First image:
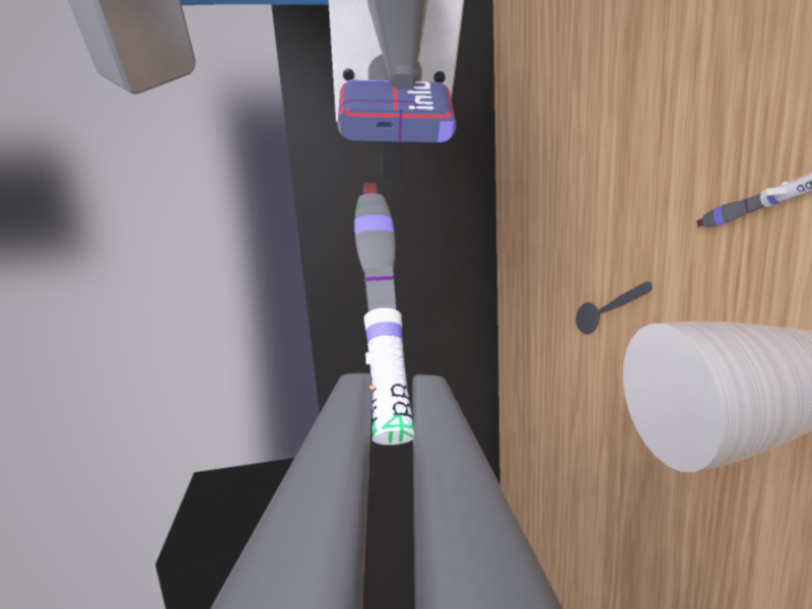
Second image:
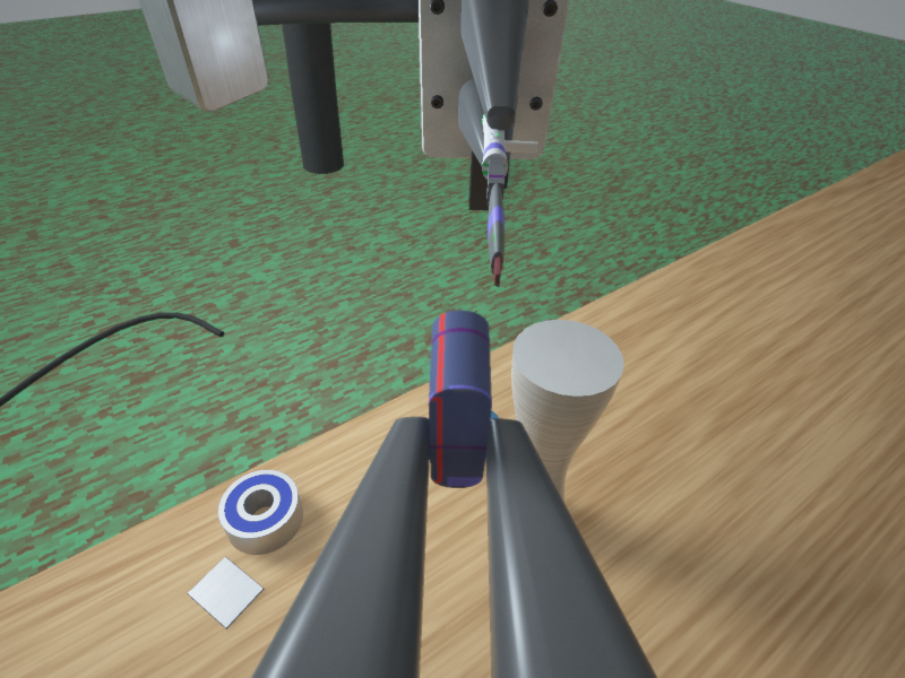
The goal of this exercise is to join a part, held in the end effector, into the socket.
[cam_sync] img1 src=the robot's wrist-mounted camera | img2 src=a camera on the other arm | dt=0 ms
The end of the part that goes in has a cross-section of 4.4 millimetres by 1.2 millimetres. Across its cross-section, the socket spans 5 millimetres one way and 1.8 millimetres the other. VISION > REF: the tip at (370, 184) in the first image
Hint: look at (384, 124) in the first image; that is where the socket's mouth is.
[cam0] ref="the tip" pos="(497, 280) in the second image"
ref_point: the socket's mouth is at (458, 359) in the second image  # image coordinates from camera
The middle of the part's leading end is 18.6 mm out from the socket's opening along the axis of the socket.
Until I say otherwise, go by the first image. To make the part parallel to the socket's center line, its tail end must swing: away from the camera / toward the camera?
toward
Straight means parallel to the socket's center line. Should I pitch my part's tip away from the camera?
Yes.
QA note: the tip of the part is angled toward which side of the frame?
Left
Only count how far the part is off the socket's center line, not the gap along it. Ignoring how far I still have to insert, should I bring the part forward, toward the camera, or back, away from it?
I should bring it forward.
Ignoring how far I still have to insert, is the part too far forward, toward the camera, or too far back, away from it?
It's too far back.
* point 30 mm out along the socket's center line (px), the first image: (387, 185)
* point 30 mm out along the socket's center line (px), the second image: (459, 260)
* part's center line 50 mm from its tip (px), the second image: (494, 166)
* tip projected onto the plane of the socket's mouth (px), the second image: (501, 345)
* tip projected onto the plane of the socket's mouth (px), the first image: (369, 148)
